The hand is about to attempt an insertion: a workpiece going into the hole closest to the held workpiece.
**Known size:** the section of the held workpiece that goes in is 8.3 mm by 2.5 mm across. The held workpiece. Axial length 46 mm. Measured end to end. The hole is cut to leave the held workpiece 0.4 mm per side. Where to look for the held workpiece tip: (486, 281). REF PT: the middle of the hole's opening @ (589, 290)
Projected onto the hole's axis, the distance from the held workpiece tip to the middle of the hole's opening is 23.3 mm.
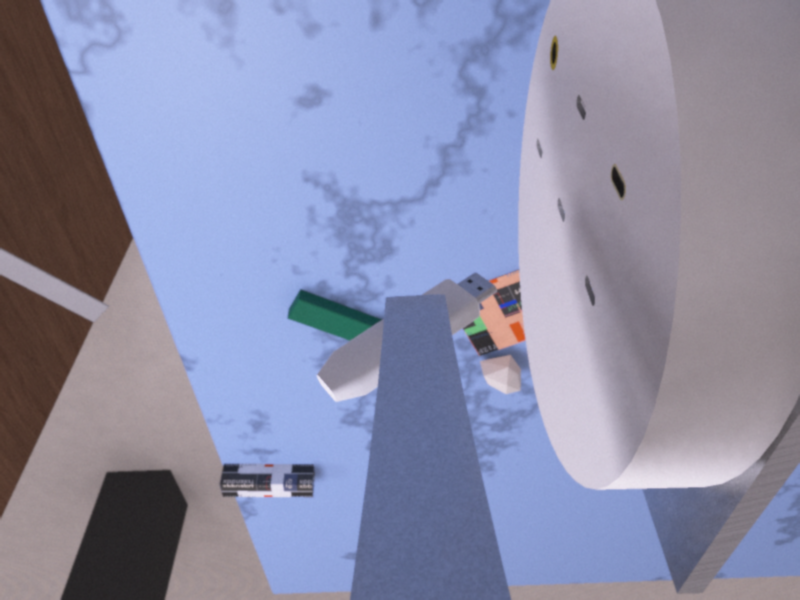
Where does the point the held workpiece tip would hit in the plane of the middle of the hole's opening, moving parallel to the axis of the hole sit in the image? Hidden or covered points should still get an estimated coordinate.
(582, 279)
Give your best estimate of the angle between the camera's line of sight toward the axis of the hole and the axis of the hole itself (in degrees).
73 degrees
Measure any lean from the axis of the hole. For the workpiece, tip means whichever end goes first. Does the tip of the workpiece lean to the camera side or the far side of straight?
It leans to the far side, by 21°.
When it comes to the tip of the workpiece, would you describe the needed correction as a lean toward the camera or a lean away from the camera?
Toward
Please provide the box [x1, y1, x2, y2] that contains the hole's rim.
[584, 275, 595, 306]
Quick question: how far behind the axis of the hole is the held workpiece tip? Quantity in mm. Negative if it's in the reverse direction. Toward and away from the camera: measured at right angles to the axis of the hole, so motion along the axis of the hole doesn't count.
5.4
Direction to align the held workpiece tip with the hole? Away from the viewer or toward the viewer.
toward
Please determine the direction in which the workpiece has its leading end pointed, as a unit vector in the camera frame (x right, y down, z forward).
[0.80, -0.51, 0.32]
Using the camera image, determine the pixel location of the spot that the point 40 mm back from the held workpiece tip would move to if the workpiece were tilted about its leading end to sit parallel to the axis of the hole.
(319, 285)
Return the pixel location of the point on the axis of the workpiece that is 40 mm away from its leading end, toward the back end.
(348, 373)
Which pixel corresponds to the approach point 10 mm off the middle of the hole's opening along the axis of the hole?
(546, 291)
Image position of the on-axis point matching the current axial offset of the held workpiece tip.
(489, 292)
